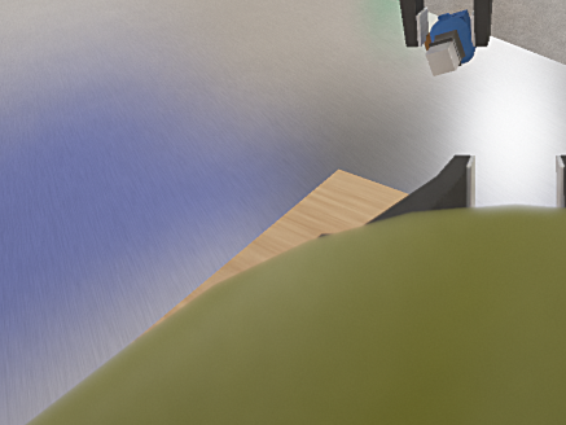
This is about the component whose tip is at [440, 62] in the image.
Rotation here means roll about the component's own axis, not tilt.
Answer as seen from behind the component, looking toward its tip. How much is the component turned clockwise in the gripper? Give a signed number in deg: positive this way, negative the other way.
16
